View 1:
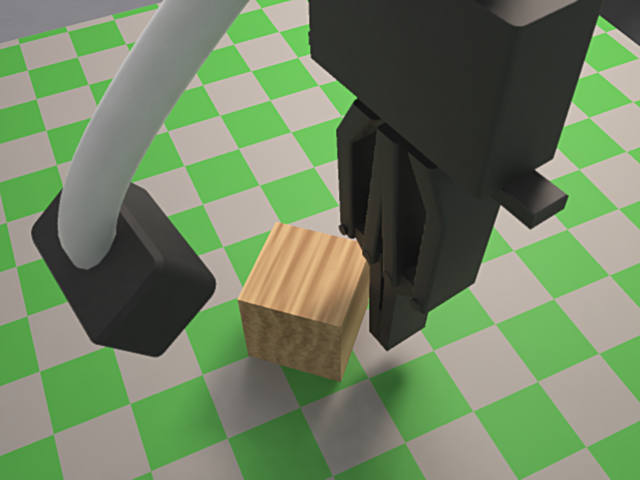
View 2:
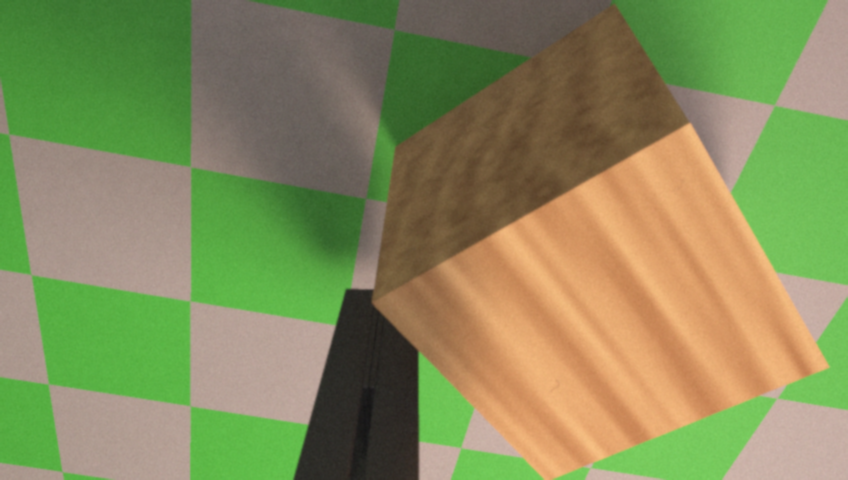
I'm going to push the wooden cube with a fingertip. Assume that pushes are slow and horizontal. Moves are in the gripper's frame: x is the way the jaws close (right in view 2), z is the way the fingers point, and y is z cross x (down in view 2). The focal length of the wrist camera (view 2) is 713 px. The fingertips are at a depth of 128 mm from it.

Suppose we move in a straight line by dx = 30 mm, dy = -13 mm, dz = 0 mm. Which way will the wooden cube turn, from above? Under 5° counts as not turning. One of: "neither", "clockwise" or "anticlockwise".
anticlockwise
